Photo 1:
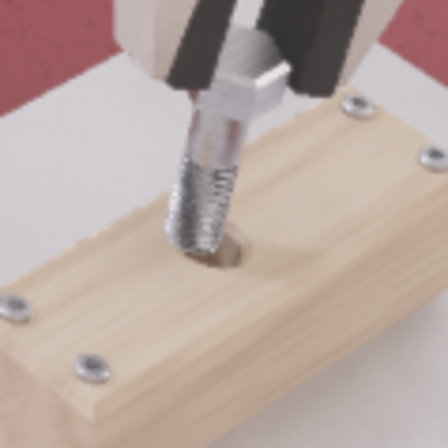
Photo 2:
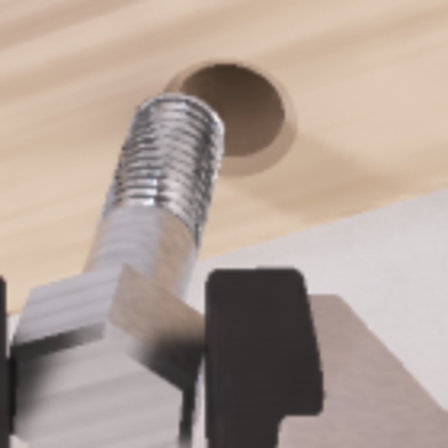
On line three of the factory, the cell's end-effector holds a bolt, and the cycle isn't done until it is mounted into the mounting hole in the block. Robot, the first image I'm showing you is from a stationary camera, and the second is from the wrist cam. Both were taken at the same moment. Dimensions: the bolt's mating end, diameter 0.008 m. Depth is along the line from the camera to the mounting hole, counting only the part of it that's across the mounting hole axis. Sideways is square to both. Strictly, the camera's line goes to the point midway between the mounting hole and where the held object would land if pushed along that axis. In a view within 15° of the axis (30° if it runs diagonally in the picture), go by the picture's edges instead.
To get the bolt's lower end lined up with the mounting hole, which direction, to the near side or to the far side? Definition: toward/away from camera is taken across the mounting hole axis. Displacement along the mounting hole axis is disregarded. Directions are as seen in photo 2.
Near side
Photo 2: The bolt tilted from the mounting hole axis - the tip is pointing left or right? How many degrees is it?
Right, 1.1°
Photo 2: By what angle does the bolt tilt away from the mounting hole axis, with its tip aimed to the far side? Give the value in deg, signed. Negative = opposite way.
-0.2
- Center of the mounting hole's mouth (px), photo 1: (212, 240)
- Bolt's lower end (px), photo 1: (191, 236)
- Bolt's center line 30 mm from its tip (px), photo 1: (233, 69)
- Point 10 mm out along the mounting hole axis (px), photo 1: (227, 186)
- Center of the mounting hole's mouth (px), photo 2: (227, 119)
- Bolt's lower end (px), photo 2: (178, 131)
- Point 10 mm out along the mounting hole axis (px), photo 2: (212, 190)
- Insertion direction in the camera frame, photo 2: [0.16, -0.44, 0.88]
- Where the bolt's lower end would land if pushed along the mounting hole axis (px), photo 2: (181, 119)
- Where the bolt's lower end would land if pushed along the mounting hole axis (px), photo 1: (189, 245)
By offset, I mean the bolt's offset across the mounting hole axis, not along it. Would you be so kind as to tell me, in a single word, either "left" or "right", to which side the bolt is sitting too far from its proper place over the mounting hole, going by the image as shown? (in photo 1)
left
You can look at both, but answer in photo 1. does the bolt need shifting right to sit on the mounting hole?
yes
